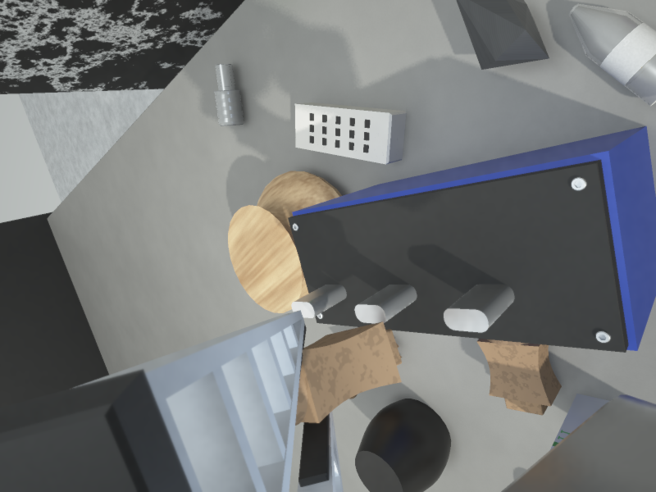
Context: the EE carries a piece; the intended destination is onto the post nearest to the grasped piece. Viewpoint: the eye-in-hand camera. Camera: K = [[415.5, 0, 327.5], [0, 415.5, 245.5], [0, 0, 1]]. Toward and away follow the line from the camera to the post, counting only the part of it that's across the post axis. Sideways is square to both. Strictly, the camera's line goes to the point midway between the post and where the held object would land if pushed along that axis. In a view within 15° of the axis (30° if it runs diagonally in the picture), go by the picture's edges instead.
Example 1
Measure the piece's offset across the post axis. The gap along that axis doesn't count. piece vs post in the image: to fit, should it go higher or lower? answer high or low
high

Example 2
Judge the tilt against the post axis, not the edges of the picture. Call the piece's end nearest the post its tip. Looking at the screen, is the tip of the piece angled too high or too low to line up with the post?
Too low

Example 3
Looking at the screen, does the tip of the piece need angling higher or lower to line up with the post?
Higher

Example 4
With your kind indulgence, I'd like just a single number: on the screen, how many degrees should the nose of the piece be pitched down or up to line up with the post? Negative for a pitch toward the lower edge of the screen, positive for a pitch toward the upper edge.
+12°

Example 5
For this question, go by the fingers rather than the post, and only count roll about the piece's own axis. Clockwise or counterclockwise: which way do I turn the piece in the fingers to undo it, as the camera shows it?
clockwise

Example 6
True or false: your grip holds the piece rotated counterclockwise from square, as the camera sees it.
True

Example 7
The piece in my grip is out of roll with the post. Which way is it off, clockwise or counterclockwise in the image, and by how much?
Counterclockwise, by 15°.

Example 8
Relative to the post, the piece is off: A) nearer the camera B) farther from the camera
A

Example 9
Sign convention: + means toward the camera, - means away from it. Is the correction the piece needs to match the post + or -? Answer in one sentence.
The correction is -.
